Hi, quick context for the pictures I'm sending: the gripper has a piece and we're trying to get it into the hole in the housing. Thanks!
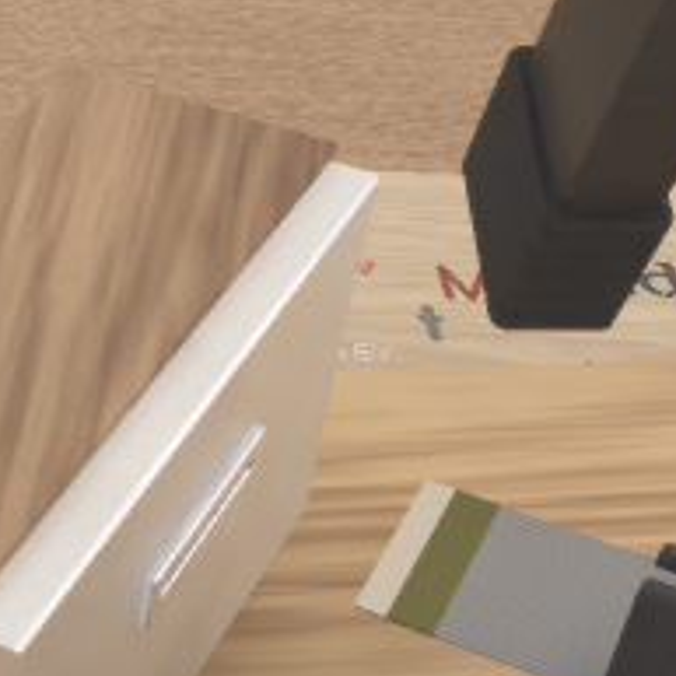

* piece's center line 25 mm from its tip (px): [587, 612]
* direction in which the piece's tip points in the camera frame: [-0.86, -0.34, 0.37]
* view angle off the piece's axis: 82°
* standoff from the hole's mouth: 18.9 mm
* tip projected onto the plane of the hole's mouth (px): [251, 490]
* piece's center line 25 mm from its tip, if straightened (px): [587, 612]

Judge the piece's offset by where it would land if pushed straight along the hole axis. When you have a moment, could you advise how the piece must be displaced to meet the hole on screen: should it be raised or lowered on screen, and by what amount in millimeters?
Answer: Lowered, 6.0 mm

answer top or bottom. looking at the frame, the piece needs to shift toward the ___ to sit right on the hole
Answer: bottom

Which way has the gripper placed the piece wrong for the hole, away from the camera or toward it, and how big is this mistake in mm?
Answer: Away from the camera, 16.4 mm.
